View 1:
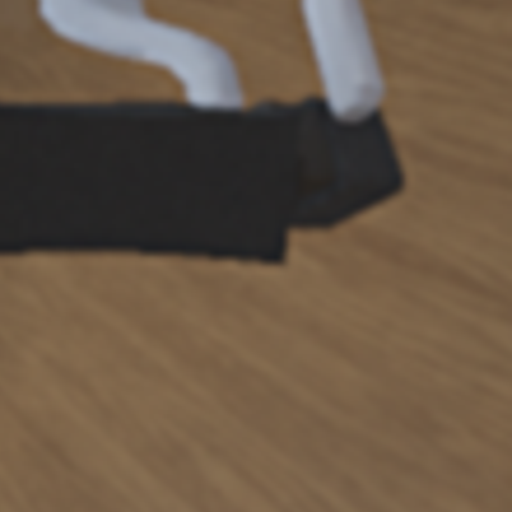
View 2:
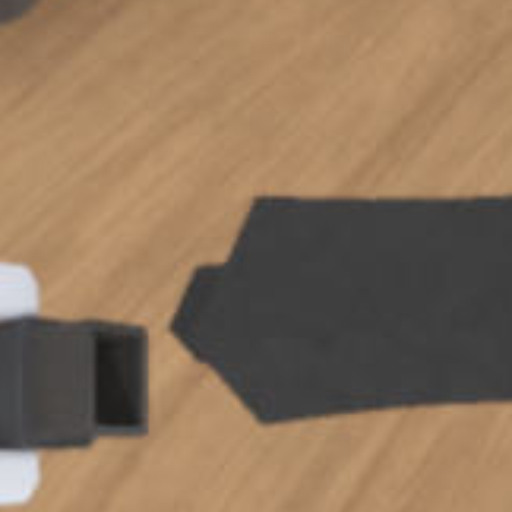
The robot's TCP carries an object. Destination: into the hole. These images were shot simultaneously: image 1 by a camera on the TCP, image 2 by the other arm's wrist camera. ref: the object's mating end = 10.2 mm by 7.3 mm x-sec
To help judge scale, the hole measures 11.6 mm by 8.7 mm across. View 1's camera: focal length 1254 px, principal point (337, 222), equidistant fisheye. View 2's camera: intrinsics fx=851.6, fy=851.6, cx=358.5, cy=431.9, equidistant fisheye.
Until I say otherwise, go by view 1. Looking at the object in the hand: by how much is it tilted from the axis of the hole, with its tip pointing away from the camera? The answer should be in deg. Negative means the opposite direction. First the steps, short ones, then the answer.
If it were straight, the object would be seen about 37° from end-on
It's seen about 39° from end-on
Its tail end leans 39 - 37 = 2° farther from the camera, so its tip points closer to the camera
Answer: -2
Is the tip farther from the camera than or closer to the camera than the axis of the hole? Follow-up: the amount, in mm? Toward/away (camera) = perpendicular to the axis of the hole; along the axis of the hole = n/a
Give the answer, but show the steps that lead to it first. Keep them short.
View 1: tip at (271, 180), hole at (239, 159)
View 2: tip at (195, 314), hole at (118, 379)
Let g be the gap along the axis, d the offset away from view 1's camera, and s the offset downward in view 1
s ≈ 2.5 mm
In view 1 it looks -4.1 mm out along the axis: 0.62 g + 0.78 d - 0.01 s = -4.1
In view 2 it looks 10.4 mm out along the axis: 0.74 g - 0.37 d + 0.57 s = 10.4
Solving: g = 6.8 mm, d = -10.6 mm
Answer: Closer, 10.6 mm
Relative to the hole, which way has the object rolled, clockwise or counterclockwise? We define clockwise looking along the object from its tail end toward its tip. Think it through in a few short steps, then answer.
Across its tip, its midline runs from (268, 208) to (274, 153)
Matched to the hole, that would run from (279, 206) to (262, 155)
So it's rolled about 31° clockwise
Answer: Clockwise
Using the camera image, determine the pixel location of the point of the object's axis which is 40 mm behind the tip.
(19, 173)
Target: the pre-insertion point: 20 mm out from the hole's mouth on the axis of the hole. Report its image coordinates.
(136, 151)
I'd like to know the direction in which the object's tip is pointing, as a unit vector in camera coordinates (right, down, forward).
[0.59, -0.01, 0.81]
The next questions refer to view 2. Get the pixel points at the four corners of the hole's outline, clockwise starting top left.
(94, 330), (140, 336), (141, 426), (94, 425)
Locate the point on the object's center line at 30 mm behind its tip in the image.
(411, 302)
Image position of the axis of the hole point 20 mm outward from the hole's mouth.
(249, 369)
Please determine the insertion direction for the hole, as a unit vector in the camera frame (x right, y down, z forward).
[-0.89, 0.02, 0.45]
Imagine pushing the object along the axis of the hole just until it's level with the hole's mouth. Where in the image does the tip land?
(154, 319)
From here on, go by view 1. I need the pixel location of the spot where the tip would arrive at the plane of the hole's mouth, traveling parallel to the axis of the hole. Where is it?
(303, 182)
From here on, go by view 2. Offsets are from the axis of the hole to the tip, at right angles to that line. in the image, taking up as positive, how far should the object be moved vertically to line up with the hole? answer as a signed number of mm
-7.2 mm
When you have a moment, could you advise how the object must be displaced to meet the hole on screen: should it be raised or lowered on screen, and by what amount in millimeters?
Lowered, 7.2 mm
